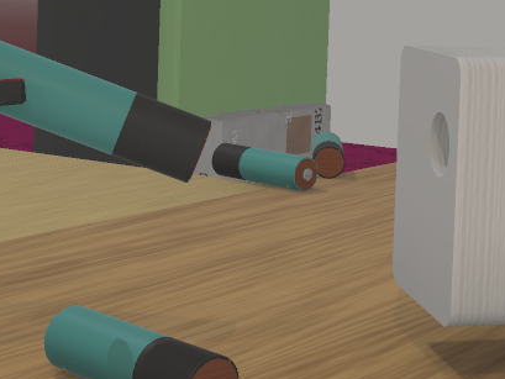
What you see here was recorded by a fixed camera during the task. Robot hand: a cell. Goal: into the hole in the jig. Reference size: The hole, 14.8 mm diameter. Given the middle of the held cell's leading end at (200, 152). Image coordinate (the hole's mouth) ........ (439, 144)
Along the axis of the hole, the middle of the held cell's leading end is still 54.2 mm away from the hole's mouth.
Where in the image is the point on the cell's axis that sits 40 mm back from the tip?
(22, 85)

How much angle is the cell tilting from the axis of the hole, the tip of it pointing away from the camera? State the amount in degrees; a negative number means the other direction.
-4.8

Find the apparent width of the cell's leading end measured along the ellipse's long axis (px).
67 px

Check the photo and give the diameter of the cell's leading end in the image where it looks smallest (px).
3 px

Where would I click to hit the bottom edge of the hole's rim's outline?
(439, 177)

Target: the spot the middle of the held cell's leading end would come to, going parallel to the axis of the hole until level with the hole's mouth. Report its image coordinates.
(439, 152)

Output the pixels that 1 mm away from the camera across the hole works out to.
1.3

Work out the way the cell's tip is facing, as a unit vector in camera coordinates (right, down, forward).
[0.92, 0.37, 0.15]
